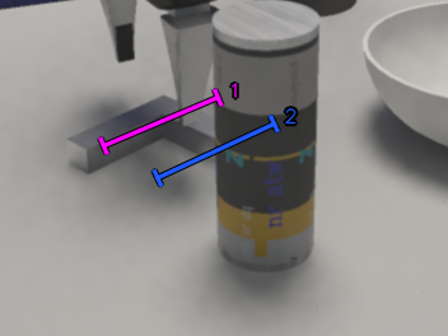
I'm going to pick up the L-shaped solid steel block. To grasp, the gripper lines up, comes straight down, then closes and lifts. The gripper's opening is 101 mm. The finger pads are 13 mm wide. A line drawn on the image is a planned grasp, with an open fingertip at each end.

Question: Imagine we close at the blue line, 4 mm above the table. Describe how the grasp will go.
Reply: It's held firmly, and lifts cleanly.
